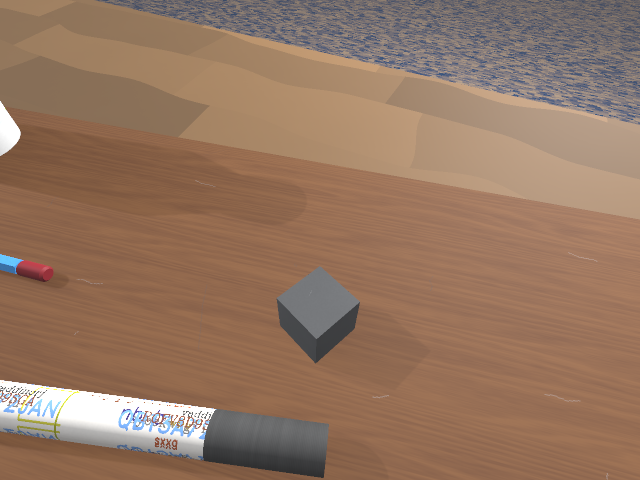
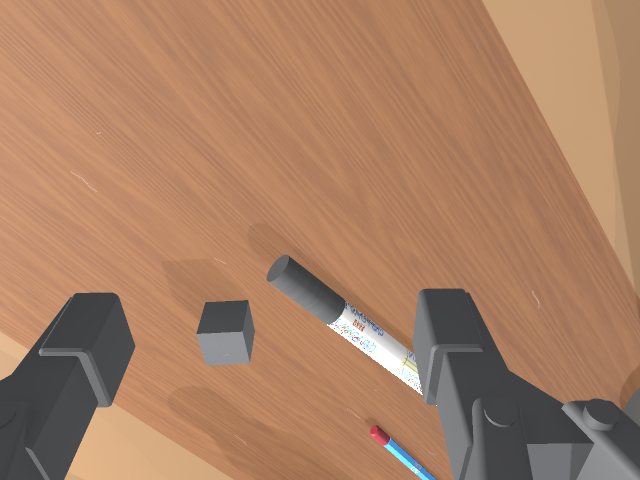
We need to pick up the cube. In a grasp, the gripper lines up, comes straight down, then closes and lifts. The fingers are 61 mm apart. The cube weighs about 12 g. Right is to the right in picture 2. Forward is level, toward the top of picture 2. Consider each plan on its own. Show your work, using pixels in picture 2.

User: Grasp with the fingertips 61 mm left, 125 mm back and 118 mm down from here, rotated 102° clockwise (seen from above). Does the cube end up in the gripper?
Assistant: Open fingertips: (190, 369) and (193, 291)
Their height above the table: 5 mm
Way in: clear.
The fingers overlap it by 18 mm from their tips.
They meet a corner or a slope.
That's too steep for friction to hold.
Answer: No

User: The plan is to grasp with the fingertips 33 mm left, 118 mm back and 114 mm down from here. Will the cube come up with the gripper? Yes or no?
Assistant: Open fingertips: (184, 330) and (297, 328)
Their height above the table: 9 mm
Way in: clear.
The fingers overlap it by 14 mm from their tips.
Width at the pads: 23 mm
Once gripped, the pads press on it head-on.
Weight: about 12 g
Center of mass: (227, 332), 1 mm horizontally from the middle of where it's gripped
The pads can hold that.
Answer: Yes

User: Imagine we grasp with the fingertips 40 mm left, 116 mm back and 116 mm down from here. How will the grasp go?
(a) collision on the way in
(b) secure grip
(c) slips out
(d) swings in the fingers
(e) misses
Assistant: Open fingertips: (171, 323) and (284, 322)
Their height above the table: 7 mm
Way in: clear.
The fingers overlap it by 17 mm from their tips.
Width at the pads: 23 mm
Once gripped, the pads press on it head-on.
Weight: about 12 g
Center of mass: (227, 332), 2 mm horizontally from the middle of where it's gripped
The pads can hold that.
Answer: b
